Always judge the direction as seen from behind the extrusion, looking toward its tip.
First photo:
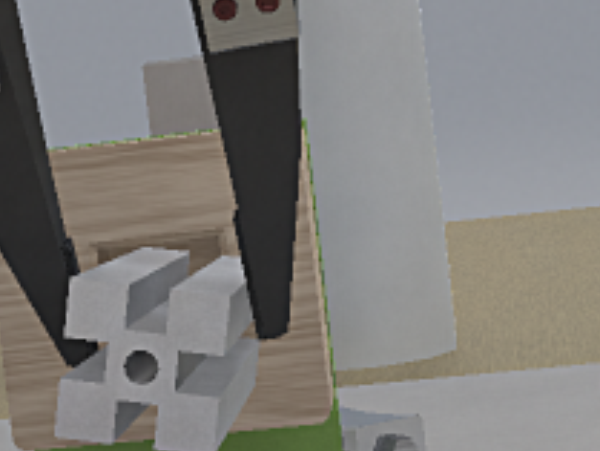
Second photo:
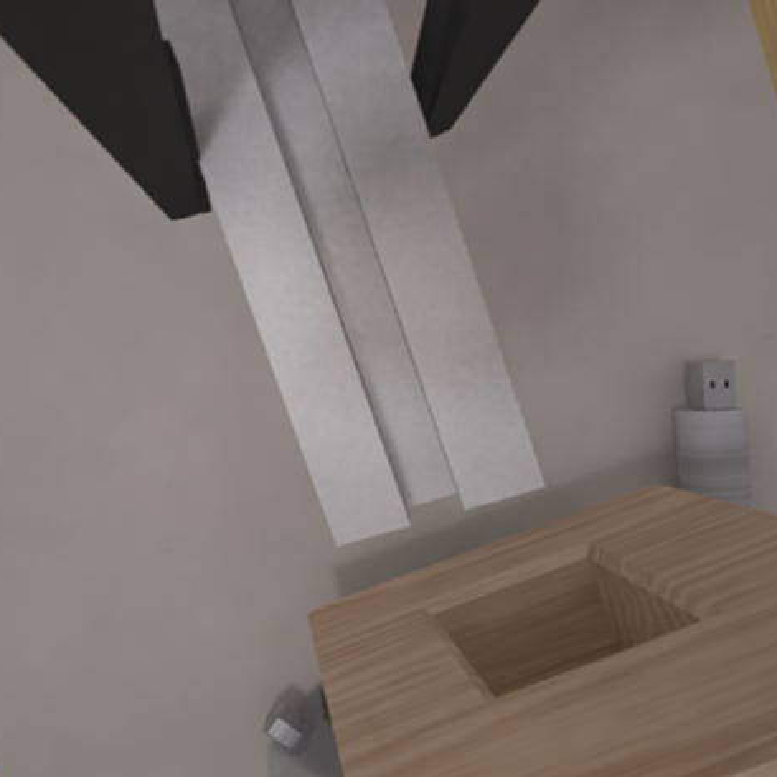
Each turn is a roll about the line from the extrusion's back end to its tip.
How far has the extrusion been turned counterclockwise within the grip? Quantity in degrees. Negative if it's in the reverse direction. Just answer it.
-16
